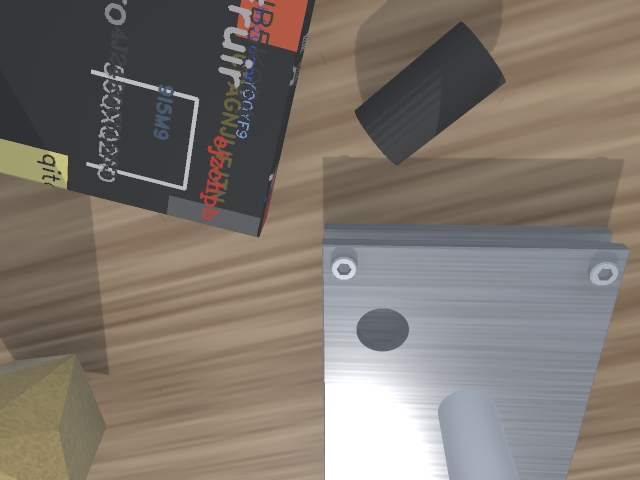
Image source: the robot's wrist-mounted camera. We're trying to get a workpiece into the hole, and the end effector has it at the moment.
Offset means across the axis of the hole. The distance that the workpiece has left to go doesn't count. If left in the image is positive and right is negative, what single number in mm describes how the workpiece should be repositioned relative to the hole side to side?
+16.0 mm
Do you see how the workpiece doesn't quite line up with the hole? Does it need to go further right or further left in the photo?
It needs to go further left.
